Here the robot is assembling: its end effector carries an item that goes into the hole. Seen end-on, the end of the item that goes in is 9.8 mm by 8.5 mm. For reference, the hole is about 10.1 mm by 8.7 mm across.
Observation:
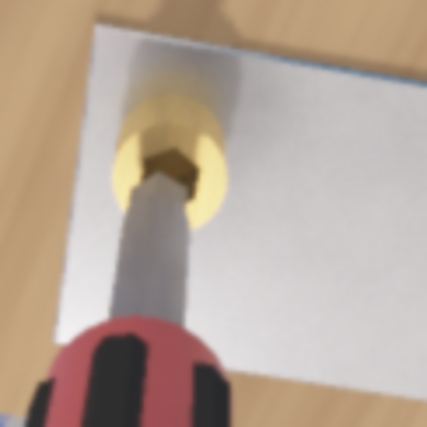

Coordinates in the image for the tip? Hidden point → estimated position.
[158, 203]
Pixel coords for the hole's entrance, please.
[169, 179]
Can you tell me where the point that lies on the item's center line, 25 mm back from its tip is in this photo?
[152, 268]
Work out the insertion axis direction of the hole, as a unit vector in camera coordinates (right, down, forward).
[0.01, -0.60, 0.80]
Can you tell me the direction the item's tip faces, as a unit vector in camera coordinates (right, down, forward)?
[0.03, -0.57, 0.82]
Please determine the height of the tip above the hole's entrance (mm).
5.7
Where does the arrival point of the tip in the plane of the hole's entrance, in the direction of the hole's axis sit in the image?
[159, 188]
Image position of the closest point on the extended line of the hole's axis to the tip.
[169, 194]
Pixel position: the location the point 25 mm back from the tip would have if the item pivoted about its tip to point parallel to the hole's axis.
[154, 275]
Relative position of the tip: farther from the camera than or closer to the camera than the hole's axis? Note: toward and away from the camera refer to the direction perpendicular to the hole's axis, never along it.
farther
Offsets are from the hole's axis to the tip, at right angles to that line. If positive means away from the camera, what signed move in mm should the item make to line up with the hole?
-1.5 mm
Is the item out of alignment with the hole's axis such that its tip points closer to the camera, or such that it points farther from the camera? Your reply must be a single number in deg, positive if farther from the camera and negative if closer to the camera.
2
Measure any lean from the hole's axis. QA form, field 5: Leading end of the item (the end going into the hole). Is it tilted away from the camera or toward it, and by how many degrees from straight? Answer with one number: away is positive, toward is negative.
2°
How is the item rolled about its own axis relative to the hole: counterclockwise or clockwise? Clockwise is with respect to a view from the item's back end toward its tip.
counterclockwise
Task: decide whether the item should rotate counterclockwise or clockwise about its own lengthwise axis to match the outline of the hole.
clockwise
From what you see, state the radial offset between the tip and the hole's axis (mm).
2.0
